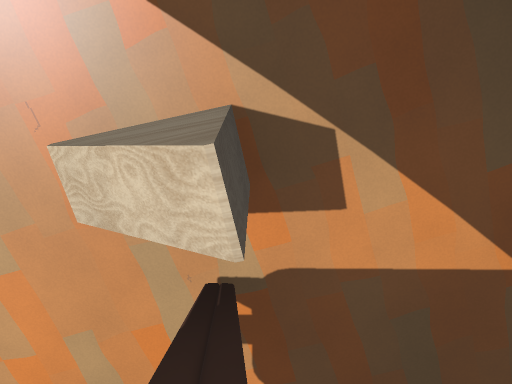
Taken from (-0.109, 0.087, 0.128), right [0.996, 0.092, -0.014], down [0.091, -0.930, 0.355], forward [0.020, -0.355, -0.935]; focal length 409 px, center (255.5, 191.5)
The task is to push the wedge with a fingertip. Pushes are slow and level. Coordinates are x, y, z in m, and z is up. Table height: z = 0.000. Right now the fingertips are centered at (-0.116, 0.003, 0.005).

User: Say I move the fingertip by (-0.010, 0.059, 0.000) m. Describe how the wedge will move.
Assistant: It slides, and turns counterclockwise by about 35° (seen from above).
